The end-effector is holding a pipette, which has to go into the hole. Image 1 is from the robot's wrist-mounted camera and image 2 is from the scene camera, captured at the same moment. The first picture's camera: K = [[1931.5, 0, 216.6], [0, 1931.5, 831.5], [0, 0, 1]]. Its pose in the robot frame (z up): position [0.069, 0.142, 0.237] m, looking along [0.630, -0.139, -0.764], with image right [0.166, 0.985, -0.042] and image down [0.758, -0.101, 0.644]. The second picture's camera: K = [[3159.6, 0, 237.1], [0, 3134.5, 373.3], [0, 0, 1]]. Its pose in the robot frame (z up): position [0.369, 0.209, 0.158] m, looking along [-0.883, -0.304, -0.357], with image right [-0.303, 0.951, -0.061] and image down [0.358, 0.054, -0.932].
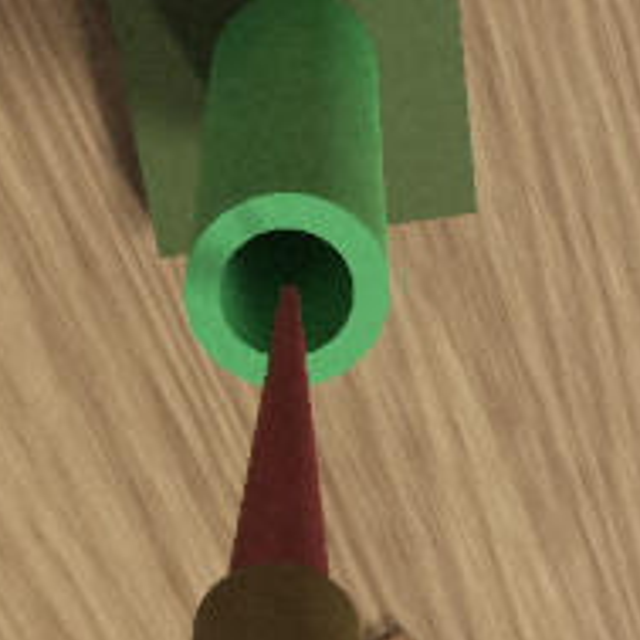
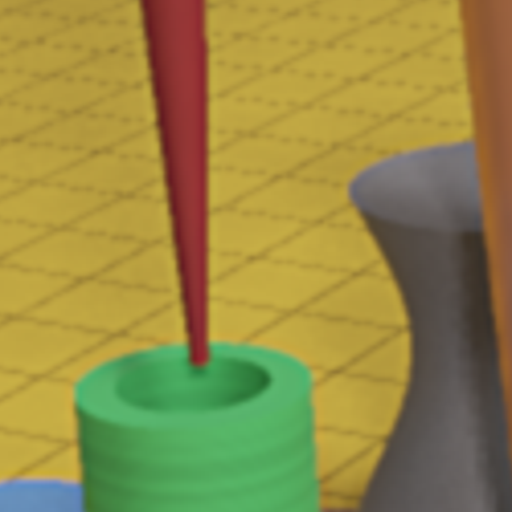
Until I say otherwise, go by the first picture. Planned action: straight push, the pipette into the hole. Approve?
Yes. It's lined up and straight, so slide it straight in.
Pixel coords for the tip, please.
(289, 292)
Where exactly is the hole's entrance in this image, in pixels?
(286, 294)
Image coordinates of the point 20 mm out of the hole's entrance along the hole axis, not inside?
(282, 395)
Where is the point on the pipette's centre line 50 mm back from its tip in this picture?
(278, 589)
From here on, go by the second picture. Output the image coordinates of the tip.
(199, 362)
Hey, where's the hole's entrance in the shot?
(192, 383)
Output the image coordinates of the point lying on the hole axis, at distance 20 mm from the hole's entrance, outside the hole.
(175, 147)
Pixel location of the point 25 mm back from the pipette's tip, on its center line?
(178, 63)
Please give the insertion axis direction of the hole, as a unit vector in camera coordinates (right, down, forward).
[0.06, 0.93, 0.36]
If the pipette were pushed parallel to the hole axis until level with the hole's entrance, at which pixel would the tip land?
(201, 380)
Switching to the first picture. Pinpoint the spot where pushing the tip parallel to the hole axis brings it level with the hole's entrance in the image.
(289, 285)
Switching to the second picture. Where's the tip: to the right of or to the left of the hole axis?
Right
